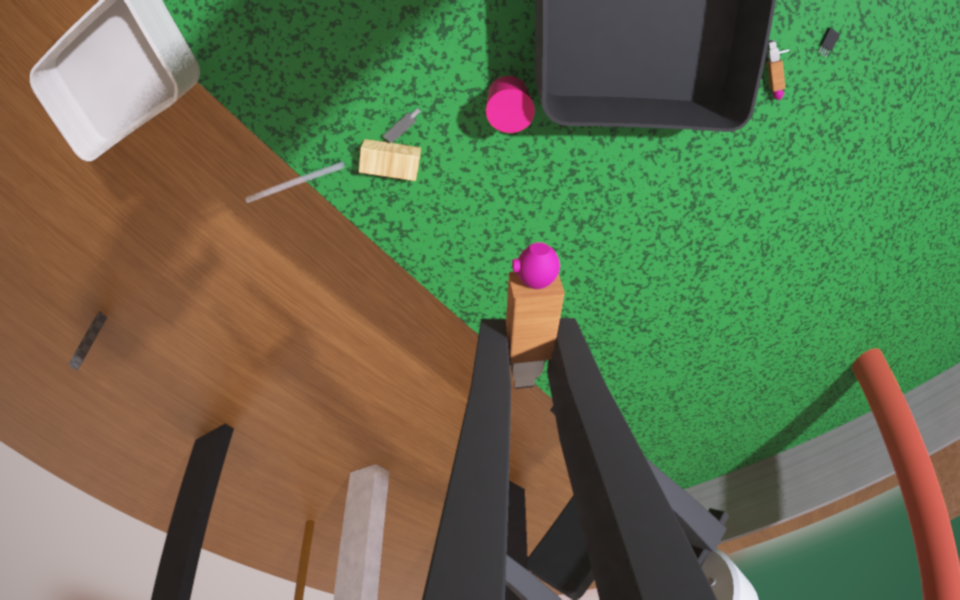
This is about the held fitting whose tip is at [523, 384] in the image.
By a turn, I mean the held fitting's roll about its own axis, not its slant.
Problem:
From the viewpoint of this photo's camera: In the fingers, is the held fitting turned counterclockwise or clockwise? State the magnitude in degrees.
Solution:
6.7° counterclockwise
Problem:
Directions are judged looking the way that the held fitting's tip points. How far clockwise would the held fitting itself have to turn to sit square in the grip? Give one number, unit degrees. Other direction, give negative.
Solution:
6.7
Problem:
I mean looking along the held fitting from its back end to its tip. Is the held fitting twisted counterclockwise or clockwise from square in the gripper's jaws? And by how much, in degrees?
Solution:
6.7° counterclockwise
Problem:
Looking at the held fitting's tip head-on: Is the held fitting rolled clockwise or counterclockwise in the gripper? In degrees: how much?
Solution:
6.7° clockwise
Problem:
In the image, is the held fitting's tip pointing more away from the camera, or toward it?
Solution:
away
